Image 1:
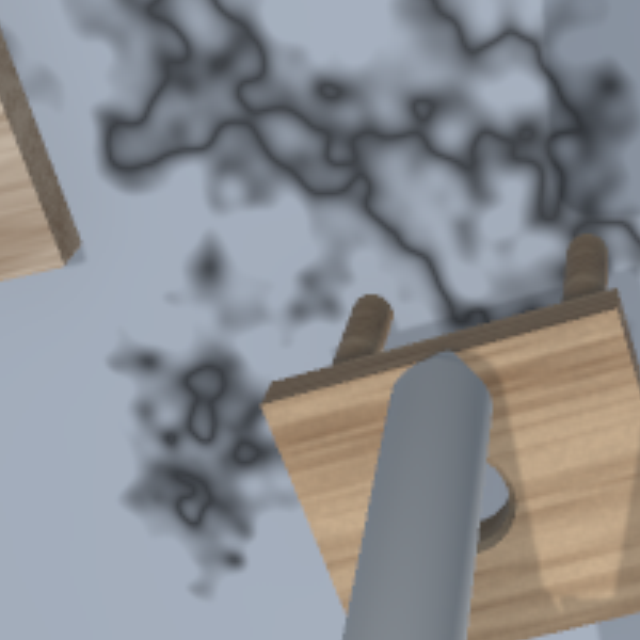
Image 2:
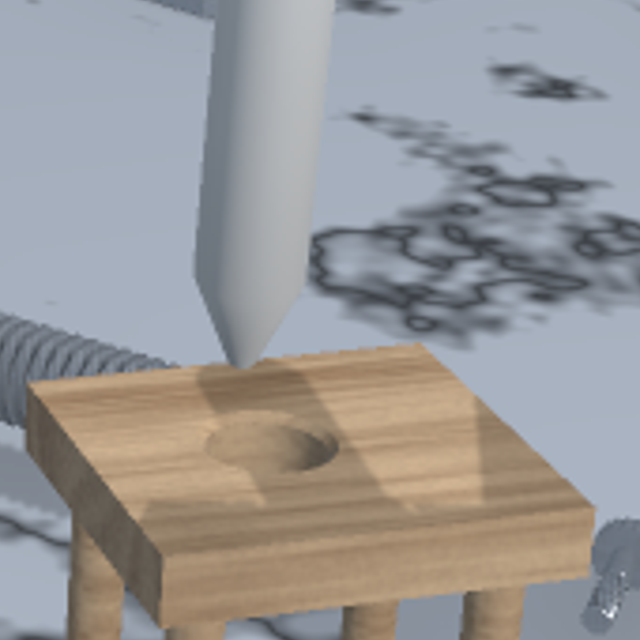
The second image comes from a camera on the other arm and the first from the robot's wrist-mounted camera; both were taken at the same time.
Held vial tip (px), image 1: (448, 362)
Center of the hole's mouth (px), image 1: (459, 503)
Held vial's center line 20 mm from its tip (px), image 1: (432, 464)
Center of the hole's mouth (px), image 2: (266, 441)
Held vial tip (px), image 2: (241, 361)
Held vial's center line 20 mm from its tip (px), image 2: (259, 167)
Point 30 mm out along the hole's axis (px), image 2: (290, 116)
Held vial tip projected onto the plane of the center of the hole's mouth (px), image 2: (241, 364)
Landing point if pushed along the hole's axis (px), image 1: (448, 361)
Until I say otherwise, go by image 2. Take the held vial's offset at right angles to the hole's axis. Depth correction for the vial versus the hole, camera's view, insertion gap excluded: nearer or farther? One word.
nearer
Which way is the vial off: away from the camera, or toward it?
away
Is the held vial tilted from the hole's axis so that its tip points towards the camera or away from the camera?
Away
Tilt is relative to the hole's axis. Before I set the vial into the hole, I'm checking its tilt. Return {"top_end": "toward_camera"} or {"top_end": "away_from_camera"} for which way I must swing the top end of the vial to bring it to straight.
{"top_end": "away_from_camera"}
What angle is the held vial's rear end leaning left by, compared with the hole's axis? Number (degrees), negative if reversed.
-1
